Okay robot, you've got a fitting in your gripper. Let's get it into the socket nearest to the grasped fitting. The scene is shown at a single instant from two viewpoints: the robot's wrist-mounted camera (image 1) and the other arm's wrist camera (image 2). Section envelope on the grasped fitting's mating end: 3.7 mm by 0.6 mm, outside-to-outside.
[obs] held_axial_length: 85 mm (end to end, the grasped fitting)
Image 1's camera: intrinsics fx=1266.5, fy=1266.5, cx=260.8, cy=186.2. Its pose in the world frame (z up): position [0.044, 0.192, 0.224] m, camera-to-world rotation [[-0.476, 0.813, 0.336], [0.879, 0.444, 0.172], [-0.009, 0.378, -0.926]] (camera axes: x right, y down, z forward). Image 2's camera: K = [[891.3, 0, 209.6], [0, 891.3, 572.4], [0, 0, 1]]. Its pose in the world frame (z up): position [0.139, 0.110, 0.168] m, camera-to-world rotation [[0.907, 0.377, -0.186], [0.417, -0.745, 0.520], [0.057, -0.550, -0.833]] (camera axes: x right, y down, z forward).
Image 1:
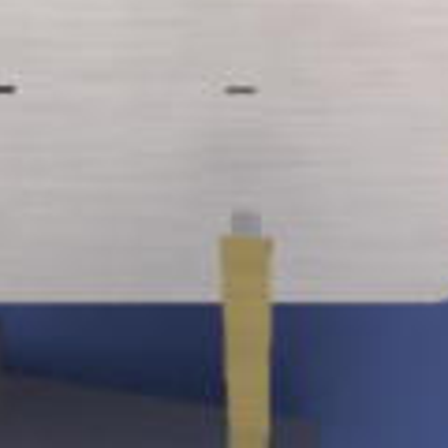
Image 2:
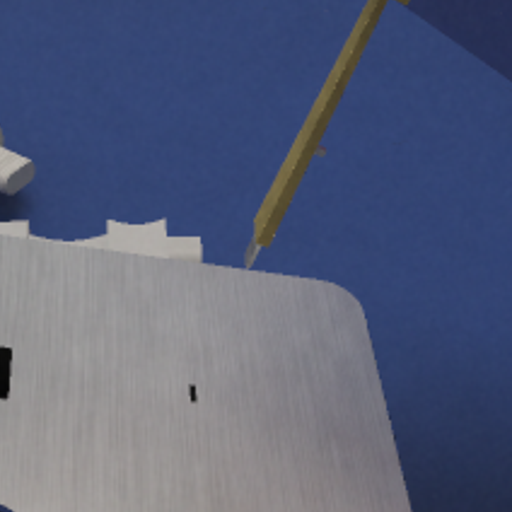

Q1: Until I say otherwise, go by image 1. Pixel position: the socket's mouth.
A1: (241, 90)

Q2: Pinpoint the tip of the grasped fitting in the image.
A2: (245, 213)

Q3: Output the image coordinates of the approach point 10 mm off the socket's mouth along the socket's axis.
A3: (239, 124)

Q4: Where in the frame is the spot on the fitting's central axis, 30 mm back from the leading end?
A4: (248, 403)

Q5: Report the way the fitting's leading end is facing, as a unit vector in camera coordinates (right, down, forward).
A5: [-0.02, -0.66, 0.75]

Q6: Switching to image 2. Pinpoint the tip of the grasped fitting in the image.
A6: (246, 261)

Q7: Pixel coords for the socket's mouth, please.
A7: (193, 393)

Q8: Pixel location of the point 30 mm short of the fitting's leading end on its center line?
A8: (341, 73)

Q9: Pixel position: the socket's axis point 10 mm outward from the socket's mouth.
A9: (204, 351)

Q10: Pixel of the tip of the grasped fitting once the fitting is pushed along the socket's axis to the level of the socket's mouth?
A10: (208, 390)

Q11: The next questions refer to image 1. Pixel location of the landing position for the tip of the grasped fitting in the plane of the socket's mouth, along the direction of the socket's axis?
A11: (249, 108)

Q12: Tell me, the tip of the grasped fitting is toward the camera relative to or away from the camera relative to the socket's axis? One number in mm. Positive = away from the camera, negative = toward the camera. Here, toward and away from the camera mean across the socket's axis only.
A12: +3

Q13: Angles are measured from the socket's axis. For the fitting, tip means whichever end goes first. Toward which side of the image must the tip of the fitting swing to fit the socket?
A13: Right

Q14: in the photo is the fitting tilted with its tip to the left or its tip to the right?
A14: left

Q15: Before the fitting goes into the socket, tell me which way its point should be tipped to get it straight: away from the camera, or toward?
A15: Away

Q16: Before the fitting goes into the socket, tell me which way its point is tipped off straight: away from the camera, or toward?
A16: Toward

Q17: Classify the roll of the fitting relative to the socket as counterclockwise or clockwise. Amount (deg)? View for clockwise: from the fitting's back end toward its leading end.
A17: Unclear from this view: somewhere between 26.0 degrees clockwise and 8.0 degrees counterclockwise. A closer look or another angle would help.
